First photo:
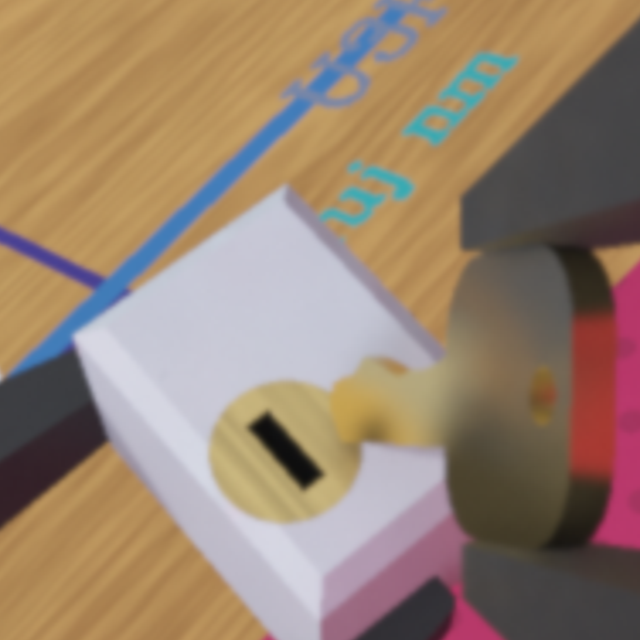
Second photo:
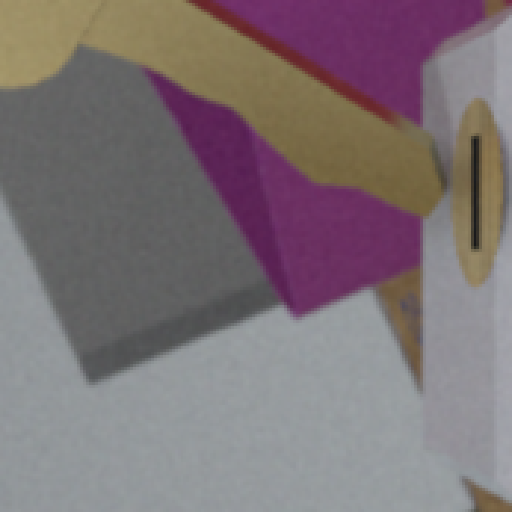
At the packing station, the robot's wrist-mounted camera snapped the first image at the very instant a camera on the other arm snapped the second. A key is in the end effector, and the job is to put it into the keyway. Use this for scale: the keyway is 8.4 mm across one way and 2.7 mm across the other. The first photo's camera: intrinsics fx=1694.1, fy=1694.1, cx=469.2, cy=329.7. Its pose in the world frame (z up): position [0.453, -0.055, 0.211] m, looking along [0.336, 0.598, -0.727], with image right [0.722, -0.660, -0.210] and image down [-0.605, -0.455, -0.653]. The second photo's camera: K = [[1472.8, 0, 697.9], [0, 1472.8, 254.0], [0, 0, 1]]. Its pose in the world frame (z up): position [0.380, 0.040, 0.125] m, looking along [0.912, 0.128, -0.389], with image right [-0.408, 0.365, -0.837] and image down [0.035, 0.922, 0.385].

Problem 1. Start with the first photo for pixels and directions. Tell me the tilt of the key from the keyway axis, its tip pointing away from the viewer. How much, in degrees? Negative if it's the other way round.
24
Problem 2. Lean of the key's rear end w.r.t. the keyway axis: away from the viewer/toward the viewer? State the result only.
toward
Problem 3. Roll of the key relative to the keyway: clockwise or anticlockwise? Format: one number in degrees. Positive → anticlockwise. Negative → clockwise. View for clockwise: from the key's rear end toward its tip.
-37
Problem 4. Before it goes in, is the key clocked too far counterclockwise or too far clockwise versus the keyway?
clockwise
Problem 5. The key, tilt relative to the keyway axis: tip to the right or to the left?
left
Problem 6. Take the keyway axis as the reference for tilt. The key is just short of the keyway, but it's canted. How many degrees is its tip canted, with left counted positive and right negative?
+19°
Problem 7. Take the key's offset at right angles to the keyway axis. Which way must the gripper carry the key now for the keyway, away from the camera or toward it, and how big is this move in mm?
Toward the camera, 4.5 mm.
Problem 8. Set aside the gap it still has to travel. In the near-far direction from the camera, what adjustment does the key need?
Move it nearer the camera.
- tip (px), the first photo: x=343, y=397
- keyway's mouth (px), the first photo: x=285, y=450
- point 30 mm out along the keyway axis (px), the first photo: x=270, y=305
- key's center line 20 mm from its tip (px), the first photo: x=426, y=396
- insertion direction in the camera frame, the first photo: [-0.06, 0.43, 0.90]
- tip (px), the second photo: x=437, y=200
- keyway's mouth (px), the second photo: x=476, y=192
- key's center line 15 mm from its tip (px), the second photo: x=264, y=96
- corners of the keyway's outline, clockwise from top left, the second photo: x=471, y=136, x=481, y=133, x=481, y=249, x=471, y=250
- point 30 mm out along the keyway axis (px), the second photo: x=27, y=184
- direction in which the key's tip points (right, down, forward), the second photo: [0.80, 0.50, 0.33]
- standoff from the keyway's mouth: 1.1 mm
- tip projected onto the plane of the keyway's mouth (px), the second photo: x=451, y=200
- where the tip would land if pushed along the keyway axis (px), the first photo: x=343, y=401
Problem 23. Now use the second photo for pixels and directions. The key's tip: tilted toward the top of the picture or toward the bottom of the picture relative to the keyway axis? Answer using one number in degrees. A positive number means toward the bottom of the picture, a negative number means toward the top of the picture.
30
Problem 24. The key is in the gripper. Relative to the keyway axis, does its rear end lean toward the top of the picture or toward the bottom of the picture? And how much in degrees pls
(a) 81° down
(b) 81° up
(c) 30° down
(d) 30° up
d
